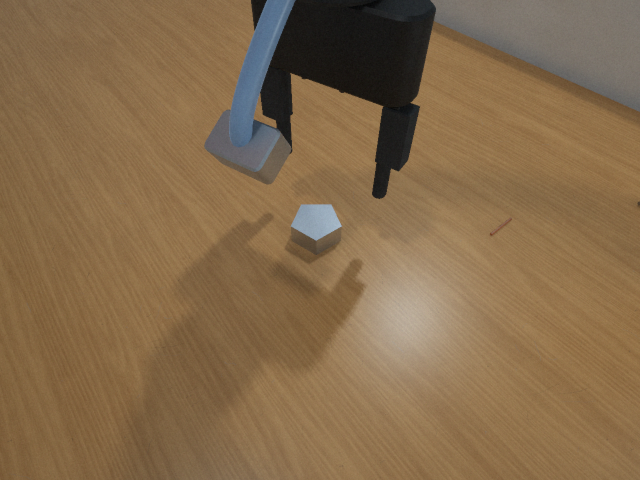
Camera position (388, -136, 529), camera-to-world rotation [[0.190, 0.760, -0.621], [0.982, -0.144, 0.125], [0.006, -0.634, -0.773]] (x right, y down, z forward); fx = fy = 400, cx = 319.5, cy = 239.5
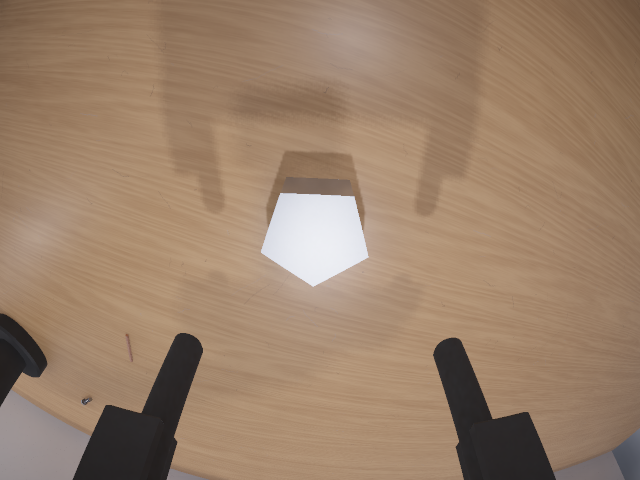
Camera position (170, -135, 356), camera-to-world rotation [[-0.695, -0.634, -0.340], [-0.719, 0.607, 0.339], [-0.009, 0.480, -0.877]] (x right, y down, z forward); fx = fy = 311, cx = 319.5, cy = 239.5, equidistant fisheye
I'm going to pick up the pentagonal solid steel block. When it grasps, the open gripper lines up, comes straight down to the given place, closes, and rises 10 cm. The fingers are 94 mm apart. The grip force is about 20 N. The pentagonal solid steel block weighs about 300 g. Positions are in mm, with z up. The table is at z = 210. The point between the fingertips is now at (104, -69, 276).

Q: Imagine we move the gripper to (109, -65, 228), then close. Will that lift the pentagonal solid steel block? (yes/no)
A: no

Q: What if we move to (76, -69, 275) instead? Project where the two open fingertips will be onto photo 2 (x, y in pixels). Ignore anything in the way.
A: (255, 377) and (461, 373)

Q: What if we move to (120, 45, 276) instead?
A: (101, 397) and (235, 425)

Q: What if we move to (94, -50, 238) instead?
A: (218, 318) and (394, 322)

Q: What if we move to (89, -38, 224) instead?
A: (220, 317) and (378, 322)

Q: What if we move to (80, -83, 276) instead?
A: (266, 362) and (483, 355)

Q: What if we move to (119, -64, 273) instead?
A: (169, 326) and (402, 335)
